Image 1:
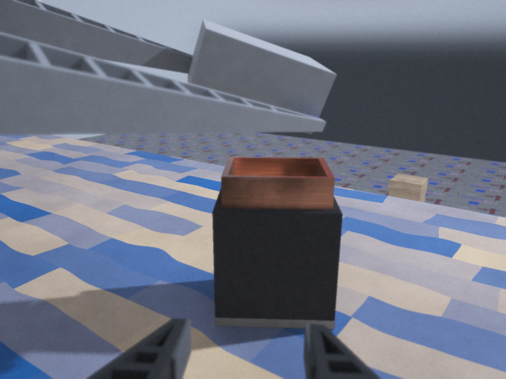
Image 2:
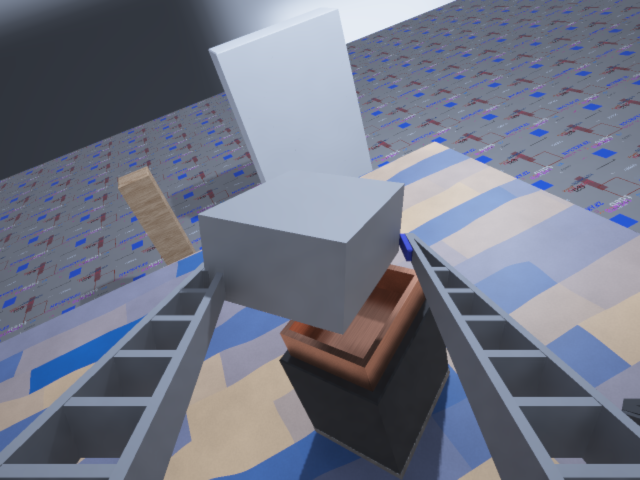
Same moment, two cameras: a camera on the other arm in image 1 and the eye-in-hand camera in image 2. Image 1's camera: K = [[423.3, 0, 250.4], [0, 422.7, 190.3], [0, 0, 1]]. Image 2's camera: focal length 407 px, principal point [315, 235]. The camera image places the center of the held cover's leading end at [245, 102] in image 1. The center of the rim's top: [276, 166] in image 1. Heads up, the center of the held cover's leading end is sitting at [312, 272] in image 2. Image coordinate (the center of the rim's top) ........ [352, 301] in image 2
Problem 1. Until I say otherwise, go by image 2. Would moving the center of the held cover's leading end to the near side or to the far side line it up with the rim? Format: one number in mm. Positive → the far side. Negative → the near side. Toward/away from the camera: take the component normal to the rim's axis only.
11
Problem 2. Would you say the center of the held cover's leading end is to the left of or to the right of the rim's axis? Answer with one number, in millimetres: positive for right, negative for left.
-10
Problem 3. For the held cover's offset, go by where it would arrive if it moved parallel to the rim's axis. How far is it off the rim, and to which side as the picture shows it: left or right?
10 mm to the left
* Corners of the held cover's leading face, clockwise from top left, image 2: [207, 296], [293, 232], [398, 252], [343, 335]
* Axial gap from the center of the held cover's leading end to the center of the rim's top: 29 mm
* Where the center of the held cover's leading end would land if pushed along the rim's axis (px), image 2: [334, 329]
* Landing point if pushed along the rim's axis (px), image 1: [245, 166]
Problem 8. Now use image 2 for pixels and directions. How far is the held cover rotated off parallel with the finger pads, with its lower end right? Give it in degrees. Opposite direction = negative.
0
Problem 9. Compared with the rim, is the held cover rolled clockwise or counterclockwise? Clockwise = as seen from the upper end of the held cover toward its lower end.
Counterclockwise
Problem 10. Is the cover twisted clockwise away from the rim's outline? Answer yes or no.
No
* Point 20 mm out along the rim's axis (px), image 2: [340, 264]
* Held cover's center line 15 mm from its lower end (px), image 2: [312, 230]
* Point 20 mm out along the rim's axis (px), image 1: [277, 123]
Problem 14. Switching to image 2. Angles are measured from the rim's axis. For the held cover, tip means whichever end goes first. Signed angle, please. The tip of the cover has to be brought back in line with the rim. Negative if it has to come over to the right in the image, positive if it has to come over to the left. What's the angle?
-17°
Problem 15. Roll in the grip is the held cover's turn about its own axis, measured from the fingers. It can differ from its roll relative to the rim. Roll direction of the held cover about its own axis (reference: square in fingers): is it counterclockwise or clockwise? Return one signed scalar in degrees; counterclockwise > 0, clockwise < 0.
-26
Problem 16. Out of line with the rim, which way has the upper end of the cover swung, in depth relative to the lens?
Away from the lens
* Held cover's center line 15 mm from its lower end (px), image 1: [256, 70]
